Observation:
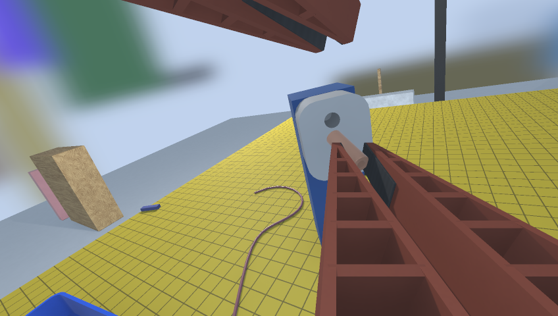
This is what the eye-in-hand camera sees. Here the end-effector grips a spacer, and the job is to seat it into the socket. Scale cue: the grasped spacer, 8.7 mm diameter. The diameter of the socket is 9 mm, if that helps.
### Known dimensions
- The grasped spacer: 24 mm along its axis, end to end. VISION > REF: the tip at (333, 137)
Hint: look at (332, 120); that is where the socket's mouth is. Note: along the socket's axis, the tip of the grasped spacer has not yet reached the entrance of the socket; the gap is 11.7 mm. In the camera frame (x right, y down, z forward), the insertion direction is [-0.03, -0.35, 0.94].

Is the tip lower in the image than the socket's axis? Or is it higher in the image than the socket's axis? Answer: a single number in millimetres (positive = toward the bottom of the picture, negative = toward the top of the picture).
6.8
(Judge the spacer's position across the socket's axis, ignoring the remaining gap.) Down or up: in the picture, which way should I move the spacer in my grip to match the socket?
up
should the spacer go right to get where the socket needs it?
yes
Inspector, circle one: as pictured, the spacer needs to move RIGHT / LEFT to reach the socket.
Right
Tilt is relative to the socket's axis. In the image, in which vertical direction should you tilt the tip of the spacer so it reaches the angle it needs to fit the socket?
Down
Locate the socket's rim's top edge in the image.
(332, 112)
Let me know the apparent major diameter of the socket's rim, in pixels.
16 px
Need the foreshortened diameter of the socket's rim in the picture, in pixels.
15 px
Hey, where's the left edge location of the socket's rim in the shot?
(324, 120)
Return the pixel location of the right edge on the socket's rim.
(340, 120)
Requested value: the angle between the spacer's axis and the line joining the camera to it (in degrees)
46°
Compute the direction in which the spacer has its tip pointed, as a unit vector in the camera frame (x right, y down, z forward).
[-0.34, -0.57, 0.74]
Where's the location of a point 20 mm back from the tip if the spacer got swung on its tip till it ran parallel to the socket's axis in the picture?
(344, 149)
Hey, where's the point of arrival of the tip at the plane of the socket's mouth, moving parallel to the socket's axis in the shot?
(328, 131)
